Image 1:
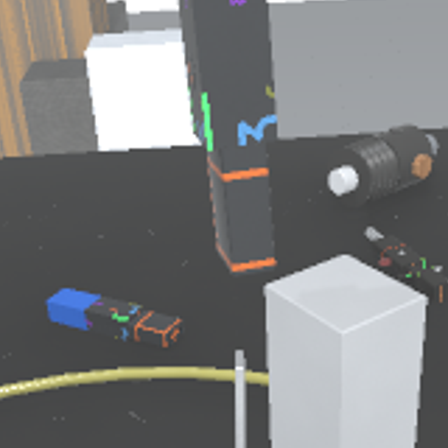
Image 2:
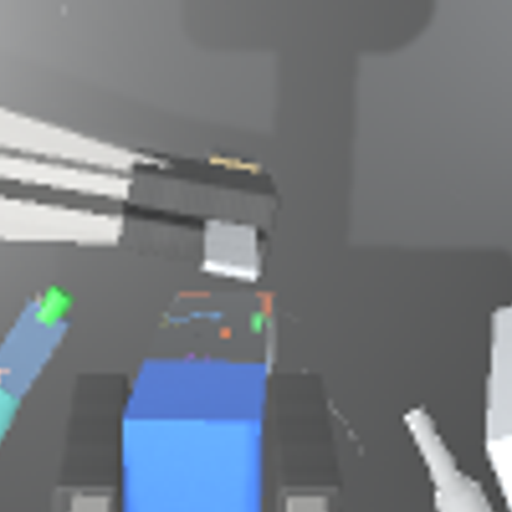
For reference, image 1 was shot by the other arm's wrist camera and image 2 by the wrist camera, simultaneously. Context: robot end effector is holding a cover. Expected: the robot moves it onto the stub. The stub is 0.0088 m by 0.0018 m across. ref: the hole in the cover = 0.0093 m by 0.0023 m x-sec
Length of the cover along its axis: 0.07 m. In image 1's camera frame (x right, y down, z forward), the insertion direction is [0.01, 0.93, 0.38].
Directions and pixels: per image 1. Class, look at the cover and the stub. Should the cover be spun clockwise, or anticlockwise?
clockwise
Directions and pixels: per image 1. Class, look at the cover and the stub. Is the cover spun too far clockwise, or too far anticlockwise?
anticlockwise
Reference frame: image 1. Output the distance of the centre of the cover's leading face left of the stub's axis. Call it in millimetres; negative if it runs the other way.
-1.3
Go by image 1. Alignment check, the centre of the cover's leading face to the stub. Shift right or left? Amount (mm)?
Left, 1.3 mm
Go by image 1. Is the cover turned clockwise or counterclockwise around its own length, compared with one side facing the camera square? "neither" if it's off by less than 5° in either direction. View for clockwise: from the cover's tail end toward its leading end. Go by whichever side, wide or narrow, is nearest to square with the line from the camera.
Counterclockwise
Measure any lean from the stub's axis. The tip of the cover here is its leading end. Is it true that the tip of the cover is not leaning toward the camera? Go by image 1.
Yes
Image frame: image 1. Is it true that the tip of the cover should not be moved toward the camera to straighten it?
No
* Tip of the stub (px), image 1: [239, 358]
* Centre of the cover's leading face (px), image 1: [245, 260]
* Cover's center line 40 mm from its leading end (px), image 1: [223, 22]
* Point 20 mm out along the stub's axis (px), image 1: [238, 255]
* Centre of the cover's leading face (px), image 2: [225, 316]
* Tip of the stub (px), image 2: [230, 271]
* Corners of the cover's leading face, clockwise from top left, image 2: [176, 290], [274, 292], [274, 342], [176, 340]
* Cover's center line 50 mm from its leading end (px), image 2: [203, 416]
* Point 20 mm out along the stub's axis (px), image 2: [229, 311]
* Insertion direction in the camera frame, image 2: [0.08, -0.23, 0.97]
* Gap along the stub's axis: 19.0 mm
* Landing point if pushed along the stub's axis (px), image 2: [226, 278]
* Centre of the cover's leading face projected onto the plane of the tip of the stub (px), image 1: [246, 358]
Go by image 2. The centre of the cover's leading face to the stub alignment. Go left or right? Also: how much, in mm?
Right, 0.5 mm
